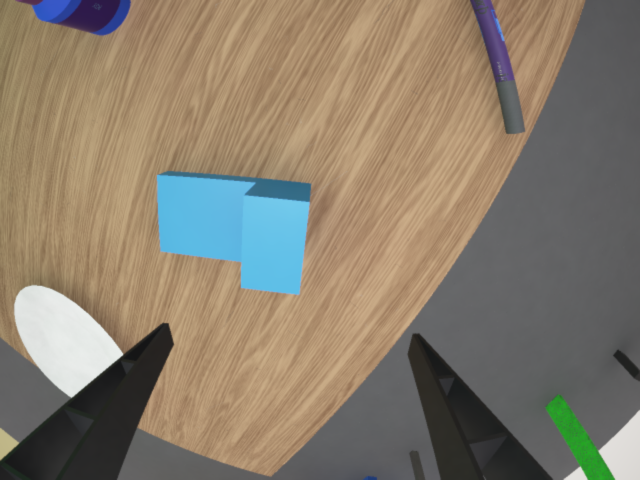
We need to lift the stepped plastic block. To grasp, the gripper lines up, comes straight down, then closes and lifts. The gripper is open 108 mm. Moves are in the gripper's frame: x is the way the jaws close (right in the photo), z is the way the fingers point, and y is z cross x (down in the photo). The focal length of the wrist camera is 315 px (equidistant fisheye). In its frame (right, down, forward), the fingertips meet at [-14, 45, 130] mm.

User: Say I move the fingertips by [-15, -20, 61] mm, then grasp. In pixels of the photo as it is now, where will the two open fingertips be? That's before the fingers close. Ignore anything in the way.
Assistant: [182, 241] and [363, 247]

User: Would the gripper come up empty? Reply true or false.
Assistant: true

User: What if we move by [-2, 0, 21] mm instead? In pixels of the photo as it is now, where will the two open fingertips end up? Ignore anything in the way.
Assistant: [182, 308] and [395, 317]

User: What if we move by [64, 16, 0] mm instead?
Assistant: [311, 369] and [514, 357]

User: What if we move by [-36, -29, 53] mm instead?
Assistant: [144, 233] and [327, 238]

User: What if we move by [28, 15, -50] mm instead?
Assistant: [206, 453] and [494, 444]
